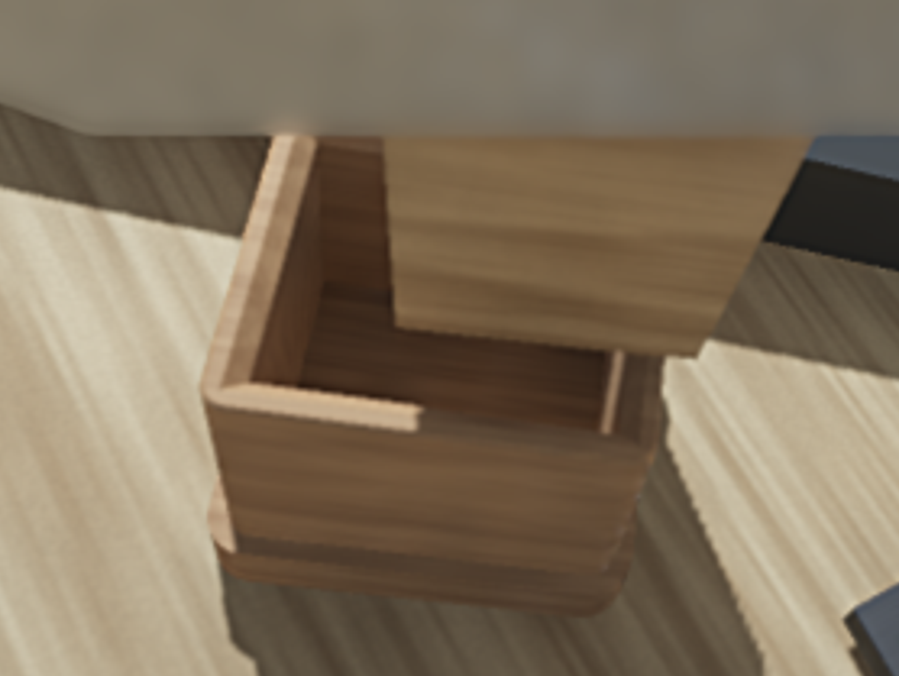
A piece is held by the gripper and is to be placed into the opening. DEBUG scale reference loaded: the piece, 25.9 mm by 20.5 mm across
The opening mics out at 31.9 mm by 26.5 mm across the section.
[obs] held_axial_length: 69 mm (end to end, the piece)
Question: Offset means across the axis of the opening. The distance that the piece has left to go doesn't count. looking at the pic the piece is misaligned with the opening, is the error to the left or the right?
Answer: to the right
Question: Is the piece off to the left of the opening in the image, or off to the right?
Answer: It's off to the right.
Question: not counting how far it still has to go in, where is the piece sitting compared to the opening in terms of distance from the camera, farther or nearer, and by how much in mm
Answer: farther, 1 mm
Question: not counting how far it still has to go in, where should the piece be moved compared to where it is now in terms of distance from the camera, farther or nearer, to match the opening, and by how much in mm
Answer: nearer, 1 mm
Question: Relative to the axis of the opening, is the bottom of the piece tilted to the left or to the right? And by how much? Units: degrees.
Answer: 0°
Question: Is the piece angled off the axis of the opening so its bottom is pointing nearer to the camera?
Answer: No
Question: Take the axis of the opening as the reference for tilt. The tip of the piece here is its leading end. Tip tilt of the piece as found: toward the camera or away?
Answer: As found, the tip is tilted 9° away from the camera.
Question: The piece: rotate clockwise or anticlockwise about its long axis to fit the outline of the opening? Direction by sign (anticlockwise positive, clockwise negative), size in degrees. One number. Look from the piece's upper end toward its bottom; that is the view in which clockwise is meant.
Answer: -2
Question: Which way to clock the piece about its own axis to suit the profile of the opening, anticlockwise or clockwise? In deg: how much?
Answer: Clockwise, 2°
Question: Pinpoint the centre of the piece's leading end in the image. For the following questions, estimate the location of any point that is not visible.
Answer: [560, 241]
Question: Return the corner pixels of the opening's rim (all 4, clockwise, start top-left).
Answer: [315, 131], [646, 188], [621, 426], [246, 374]
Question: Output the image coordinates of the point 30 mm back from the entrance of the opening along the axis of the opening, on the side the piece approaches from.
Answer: [484, 58]
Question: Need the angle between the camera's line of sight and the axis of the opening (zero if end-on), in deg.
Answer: 32°
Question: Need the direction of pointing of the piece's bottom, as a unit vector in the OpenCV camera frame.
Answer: [-0.23, 0.39, 0.89]
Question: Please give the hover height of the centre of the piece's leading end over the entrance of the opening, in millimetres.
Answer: 5 mm
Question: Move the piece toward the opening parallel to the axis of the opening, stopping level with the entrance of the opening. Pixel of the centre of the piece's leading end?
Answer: [554, 273]
